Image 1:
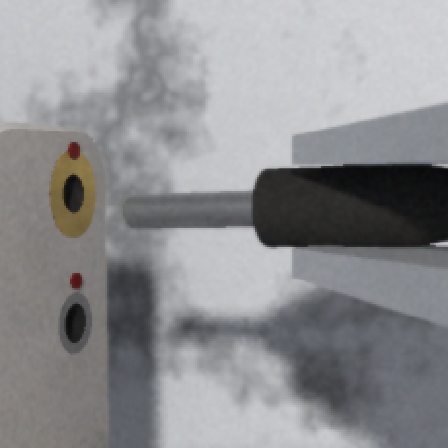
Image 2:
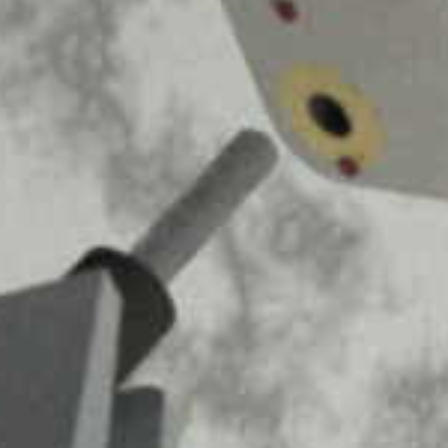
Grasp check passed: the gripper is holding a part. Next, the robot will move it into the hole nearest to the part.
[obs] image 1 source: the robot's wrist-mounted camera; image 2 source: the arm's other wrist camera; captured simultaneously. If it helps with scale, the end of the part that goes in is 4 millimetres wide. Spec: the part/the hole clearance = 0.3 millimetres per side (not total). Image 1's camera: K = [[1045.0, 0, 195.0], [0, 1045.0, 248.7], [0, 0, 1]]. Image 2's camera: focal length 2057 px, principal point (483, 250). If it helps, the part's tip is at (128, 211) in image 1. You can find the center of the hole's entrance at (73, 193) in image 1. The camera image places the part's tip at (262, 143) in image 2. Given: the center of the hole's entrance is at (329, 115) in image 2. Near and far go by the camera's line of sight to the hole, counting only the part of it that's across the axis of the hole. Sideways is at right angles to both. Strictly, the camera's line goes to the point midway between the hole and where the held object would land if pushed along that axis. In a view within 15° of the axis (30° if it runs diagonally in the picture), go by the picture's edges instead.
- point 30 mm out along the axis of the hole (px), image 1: (314, 194)
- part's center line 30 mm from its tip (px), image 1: (375, 205)
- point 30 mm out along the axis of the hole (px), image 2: (89, 345)
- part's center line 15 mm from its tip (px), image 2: (152, 263)
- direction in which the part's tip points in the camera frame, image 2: [0.49, -0.64, 0.59]
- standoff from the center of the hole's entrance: 7 mm
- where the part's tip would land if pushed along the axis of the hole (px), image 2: (314, 94)
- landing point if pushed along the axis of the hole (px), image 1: (77, 211)

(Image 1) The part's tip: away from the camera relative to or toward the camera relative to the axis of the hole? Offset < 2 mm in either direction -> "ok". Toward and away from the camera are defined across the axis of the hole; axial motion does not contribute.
ok

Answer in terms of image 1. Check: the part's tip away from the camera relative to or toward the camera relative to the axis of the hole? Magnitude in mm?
away, 1 mm

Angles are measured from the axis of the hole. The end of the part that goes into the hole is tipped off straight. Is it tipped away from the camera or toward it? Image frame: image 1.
away

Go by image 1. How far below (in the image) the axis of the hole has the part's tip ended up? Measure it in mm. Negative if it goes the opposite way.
2

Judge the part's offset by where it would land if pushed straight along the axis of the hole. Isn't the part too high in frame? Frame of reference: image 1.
No

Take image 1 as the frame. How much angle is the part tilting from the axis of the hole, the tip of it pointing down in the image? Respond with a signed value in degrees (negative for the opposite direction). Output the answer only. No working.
2

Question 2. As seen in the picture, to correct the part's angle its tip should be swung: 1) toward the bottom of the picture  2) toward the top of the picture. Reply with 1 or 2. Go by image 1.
2

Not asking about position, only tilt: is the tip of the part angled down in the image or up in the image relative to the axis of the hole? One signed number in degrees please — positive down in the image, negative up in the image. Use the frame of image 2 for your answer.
-4

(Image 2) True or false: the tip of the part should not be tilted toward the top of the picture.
True
